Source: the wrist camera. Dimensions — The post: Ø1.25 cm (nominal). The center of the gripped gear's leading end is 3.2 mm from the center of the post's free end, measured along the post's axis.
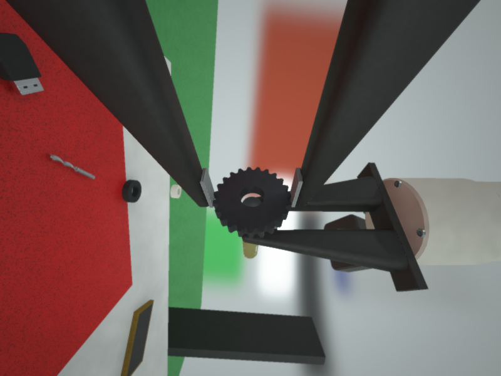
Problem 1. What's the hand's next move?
Swing the gripped gear's tail end 2° right and 4° toward the camera, pivoting on its leading end. Then guide it straight on.
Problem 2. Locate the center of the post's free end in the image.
(251, 205)
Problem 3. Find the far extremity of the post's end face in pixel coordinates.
(252, 196)
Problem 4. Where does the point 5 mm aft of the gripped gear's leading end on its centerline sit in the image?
(252, 198)
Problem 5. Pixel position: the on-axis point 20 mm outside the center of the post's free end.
(252, 188)
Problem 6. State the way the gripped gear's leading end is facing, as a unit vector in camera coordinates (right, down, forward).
[0.00, 0.58, 0.81]
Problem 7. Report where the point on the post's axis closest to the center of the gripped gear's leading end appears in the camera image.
(252, 203)
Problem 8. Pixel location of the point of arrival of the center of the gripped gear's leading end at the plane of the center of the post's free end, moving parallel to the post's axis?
(252, 205)
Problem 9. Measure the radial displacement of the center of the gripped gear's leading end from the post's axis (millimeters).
0.3
